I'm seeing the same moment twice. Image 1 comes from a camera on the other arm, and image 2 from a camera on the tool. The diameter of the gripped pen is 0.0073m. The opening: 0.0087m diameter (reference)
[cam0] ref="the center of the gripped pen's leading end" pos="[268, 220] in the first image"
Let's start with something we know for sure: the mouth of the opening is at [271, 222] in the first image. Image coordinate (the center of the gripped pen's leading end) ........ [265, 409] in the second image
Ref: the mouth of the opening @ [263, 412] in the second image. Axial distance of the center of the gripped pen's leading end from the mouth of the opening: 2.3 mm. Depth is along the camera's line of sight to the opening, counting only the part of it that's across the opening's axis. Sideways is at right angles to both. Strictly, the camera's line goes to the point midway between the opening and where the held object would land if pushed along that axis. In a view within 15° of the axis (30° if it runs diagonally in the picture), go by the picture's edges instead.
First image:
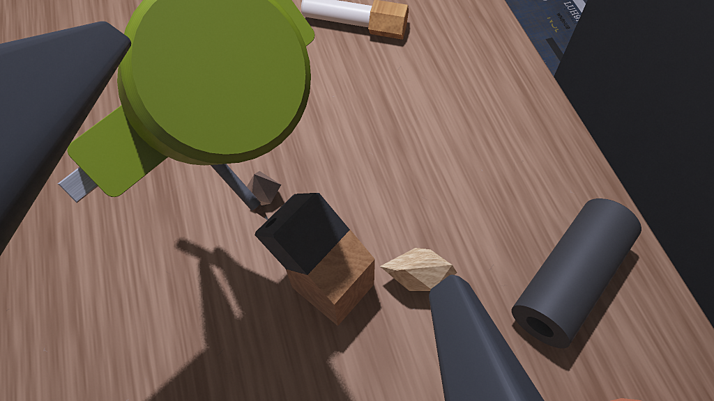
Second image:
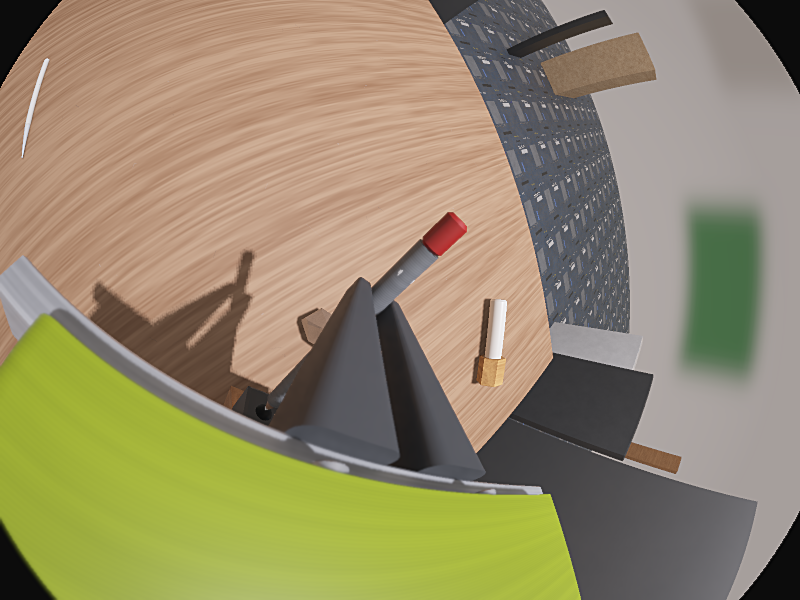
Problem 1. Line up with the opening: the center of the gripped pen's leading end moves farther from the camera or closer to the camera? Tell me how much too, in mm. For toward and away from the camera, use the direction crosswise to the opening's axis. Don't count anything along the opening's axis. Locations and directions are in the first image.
Closer, 1 mm
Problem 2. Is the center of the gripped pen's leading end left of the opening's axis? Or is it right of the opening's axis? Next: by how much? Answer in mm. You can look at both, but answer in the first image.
0 mm
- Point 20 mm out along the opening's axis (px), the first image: [248, 197]
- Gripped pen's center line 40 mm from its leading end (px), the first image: [222, 169]
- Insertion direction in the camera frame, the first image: [0.60, 0.74, 0.32]
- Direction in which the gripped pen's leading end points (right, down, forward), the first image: [0.60, 0.74, 0.32]
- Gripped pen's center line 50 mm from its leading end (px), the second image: [318, 356]
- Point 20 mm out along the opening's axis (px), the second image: [280, 395]
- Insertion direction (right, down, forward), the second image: [-0.68, 0.62, 0.39]
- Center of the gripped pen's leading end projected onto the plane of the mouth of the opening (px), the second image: [264, 411]
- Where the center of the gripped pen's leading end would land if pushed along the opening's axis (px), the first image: [270, 222]
